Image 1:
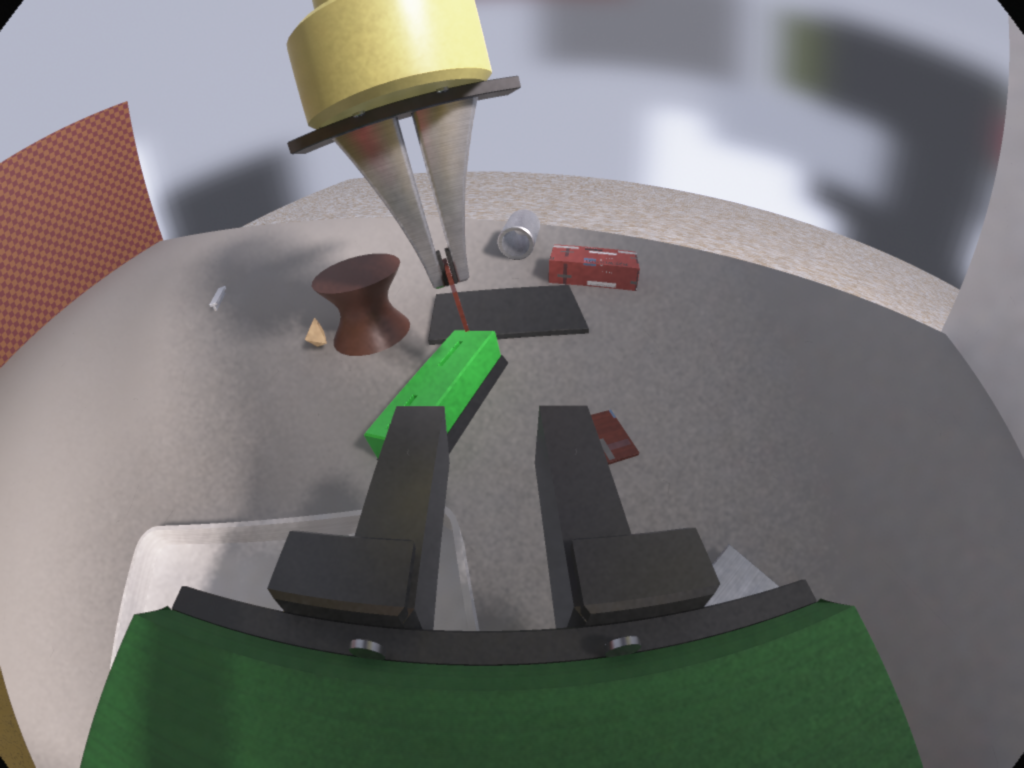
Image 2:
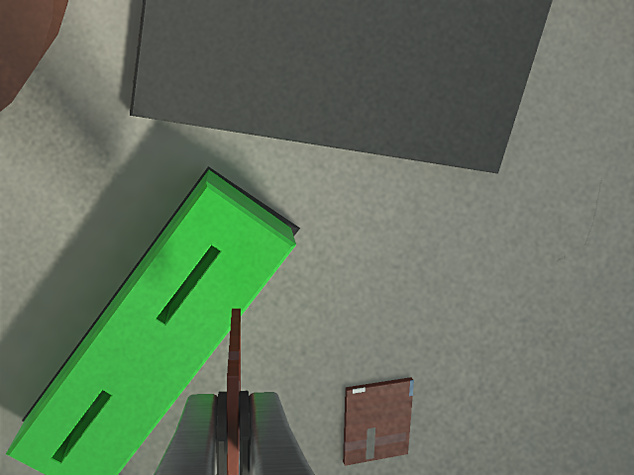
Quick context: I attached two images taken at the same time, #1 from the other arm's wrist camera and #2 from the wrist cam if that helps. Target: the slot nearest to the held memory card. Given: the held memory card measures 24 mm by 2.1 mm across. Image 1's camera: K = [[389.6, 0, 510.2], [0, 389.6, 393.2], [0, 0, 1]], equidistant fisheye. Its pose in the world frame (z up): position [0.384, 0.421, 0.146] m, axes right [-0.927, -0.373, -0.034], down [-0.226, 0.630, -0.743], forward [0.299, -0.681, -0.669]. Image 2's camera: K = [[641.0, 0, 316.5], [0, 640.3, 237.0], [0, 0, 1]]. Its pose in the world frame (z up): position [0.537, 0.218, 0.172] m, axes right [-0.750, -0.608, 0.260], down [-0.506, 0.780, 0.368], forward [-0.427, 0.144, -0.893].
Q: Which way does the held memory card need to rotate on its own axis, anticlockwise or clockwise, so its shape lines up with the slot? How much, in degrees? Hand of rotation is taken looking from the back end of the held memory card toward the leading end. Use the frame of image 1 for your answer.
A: 36° clockwise
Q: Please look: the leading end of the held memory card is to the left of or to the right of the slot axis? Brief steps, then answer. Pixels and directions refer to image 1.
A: Leading end at (464,321), slot at (450,352)
Gap along the axis ≈ 20.8 mm
Pushed straight in, it lands at (474,355)
Its miss has a component of 21.9 px to the right
Scale that way ≈ 1.82 px/mm
Offset = 21.9 / 1.82 = 12.0 mm
Answer: right
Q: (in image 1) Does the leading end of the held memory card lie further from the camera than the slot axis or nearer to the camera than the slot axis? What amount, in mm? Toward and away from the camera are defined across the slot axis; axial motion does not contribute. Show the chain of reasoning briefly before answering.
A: Image 1: leading end at (464,321), slot at (450,352)
Image 2: leading end at (236,355), slot at (187,285)
Let g be the gap along the axis, d the offset away from image 1's camera, and s the offset to the right in image 1
s ≈ 12.0 mm
In image 1 it looks 13.0 mm out along the axis: 0.87 g + 0.48 d - 0.02 s = 13.0
In image 2 it looks 14.1 mm out along the axis: 0.35 g - 0.91 d - 0.21 s = 14.1
Solving: g = 20.9 mm, d = -10.2 mm
Answer: 10.2 mm nearer
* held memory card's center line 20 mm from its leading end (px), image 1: (453,286)
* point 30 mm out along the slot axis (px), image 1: (435,305)
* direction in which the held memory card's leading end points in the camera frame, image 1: [0.22, 0.76, 0.62]
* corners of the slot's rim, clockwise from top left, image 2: (211,245), (220,251), (165,324), (155,319)
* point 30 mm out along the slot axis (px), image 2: (178,333)
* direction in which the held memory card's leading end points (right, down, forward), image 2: [-0.10, -0.28, 0.95]
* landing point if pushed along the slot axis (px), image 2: (235,320)
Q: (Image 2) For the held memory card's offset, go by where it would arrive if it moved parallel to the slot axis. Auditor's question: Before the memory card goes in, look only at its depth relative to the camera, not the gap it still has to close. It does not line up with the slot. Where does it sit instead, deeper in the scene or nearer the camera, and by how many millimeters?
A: Deeper in the scene, 8.8 mm
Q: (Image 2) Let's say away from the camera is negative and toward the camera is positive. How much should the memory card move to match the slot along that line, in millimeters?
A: +8.8 mm
